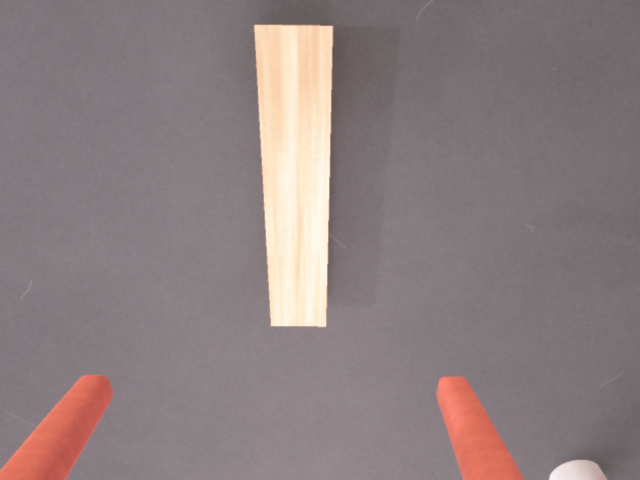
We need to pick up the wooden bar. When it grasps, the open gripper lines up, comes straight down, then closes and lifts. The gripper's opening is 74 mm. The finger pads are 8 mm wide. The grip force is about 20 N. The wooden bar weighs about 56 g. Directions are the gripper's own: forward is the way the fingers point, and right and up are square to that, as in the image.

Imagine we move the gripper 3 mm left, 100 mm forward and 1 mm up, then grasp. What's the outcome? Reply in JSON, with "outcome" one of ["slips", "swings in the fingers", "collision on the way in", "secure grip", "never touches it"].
{"outcome": "never touches it"}
